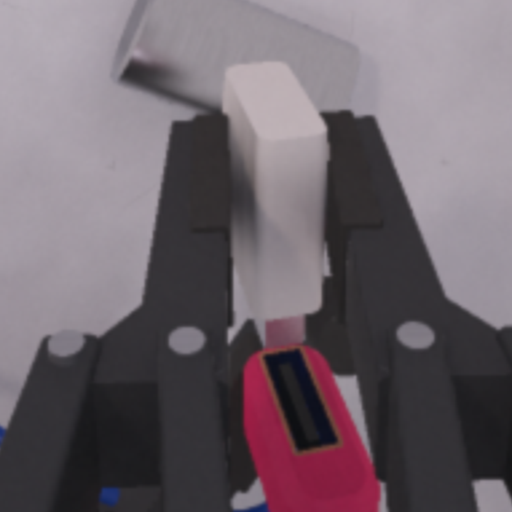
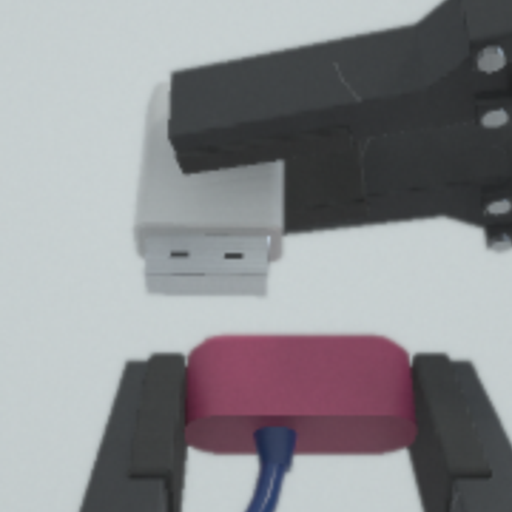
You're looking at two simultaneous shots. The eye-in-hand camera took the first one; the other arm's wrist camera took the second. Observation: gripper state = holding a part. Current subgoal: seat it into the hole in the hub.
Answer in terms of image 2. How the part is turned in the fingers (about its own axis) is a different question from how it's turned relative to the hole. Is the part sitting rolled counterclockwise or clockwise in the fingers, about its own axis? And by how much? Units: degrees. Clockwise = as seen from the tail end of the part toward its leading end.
13 degrees counterclockwise
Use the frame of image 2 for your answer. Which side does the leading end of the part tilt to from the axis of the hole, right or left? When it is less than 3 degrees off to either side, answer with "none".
none
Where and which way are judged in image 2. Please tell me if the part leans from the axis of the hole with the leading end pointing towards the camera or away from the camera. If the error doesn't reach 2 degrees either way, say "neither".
neither
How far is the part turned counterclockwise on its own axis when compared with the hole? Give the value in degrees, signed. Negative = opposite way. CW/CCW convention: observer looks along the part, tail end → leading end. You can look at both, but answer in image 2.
0
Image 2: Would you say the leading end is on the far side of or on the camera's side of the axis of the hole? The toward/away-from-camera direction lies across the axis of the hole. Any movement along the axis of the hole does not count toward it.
camera's side
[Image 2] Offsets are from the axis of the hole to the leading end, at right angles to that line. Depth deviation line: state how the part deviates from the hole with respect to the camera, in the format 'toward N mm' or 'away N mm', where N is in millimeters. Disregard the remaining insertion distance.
toward 2.5 mm
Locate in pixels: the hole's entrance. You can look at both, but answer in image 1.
(298, 396)
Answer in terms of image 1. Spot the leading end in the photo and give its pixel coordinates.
(267, 303)
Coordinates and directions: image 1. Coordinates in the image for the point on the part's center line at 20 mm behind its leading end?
(269, 218)
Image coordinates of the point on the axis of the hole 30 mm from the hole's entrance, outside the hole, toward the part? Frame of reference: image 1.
(301, 264)
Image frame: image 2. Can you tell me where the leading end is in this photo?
(206, 285)
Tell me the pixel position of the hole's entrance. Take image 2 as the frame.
(273, 349)
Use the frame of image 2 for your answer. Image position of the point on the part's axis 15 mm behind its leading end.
(209, 219)
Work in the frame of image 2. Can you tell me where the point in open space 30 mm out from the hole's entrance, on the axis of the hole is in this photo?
(271, 212)
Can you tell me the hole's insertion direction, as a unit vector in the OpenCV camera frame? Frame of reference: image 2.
[0.00, 0.79, -0.62]
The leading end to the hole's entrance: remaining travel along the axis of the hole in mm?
11.6 mm
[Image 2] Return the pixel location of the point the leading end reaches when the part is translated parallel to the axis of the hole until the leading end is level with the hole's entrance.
(204, 342)
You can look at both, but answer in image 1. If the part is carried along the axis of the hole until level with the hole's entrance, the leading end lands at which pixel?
(266, 351)
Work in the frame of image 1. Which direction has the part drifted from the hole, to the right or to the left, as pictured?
It has drifted to the left.
